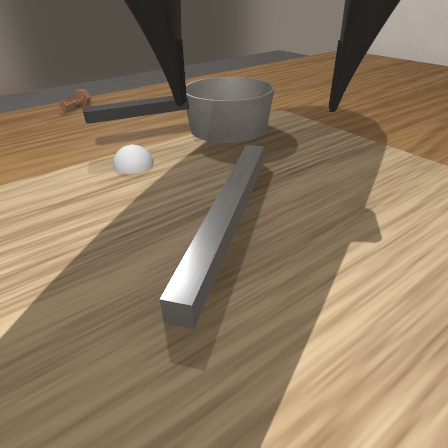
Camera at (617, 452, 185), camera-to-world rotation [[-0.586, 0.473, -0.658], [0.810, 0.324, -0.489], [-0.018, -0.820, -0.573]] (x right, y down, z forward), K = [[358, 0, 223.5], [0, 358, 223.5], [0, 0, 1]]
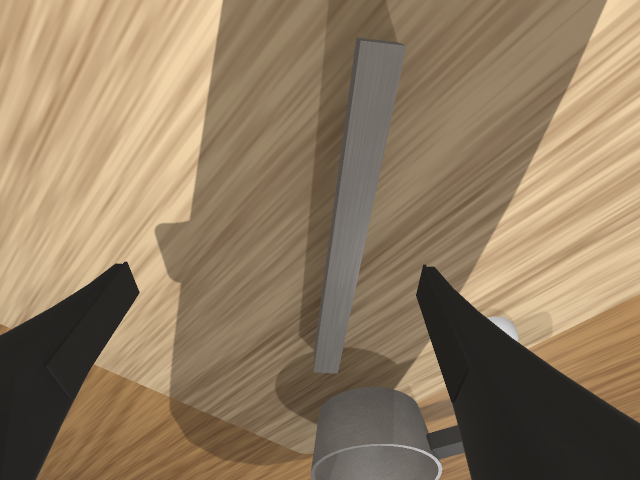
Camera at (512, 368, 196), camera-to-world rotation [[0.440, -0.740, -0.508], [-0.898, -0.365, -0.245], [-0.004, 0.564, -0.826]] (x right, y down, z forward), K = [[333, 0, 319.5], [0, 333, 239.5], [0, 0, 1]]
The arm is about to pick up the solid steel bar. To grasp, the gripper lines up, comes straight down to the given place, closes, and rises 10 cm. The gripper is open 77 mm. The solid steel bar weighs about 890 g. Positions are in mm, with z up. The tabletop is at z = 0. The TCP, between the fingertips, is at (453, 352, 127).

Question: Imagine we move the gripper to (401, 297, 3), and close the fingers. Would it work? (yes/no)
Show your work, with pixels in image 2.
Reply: Open fingertips: (287, 238) and (397, 239)
Their height above the table: 3 mm
Way in: clear.
The fingers overlap it by 19 mm from their tips.
Width at the pads: 21 mm
Once gripped, the pads press on it about 5° from head-on.
Weight: about 890 g
Center of mass: (344, 250), 4 mm horizontally from the middle of where it's gripped
The pads can hold that.
Answer: yes
